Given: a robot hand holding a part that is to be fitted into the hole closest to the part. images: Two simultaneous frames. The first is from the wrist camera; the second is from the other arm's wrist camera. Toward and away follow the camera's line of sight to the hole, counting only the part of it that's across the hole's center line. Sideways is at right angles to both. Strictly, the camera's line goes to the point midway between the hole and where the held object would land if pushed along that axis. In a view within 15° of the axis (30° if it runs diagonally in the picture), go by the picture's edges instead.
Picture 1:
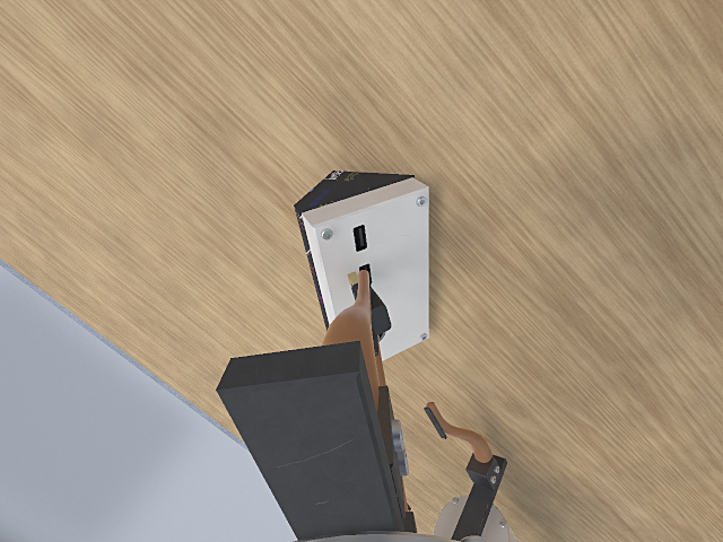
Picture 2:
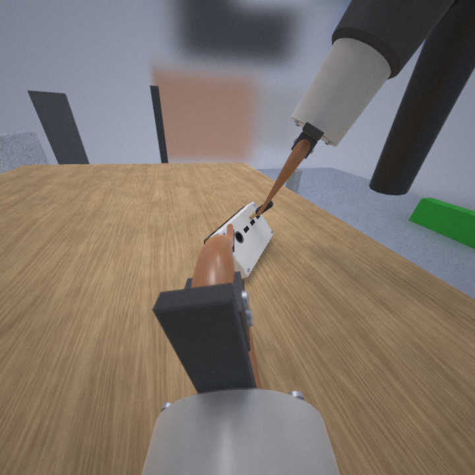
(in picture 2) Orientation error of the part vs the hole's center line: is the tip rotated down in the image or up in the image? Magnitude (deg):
Down, 6 deg

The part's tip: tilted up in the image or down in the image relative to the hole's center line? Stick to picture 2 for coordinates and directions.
Down

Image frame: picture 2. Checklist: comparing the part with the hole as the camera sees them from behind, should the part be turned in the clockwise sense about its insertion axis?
Yes

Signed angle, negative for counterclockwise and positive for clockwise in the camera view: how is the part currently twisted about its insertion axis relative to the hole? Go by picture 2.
-5°

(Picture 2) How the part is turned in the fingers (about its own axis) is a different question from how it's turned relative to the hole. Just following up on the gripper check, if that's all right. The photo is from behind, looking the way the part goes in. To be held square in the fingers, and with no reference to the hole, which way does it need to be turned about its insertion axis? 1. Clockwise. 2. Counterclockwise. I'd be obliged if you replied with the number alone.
1

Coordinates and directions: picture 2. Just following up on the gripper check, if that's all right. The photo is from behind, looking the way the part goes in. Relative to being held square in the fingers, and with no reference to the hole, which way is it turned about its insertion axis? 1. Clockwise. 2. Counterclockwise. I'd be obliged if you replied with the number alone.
2

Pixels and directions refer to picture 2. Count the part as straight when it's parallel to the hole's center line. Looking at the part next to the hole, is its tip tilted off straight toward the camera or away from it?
Its tip is tilted off toward the camera.

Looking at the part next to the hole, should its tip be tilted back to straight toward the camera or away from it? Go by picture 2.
Its tip should be tilted back away from the camera.

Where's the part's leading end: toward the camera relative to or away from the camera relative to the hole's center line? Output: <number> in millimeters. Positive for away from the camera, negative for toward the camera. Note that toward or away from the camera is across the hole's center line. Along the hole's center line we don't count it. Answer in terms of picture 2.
-1.2
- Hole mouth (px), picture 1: (365, 275)
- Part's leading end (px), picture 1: (353, 282)
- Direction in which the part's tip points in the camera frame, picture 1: [-0.35, -0.40, 0.85]
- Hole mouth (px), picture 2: (252, 222)
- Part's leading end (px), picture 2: (250, 217)
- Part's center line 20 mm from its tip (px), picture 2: (262, 209)
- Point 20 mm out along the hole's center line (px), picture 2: (264, 216)
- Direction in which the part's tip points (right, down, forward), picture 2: [-0.72, 0.48, 0.49]
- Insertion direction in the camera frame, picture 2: [-0.72, 0.35, 0.60]
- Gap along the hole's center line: 1.7 mm
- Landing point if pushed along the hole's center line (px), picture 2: (249, 217)
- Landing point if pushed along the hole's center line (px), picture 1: (352, 280)
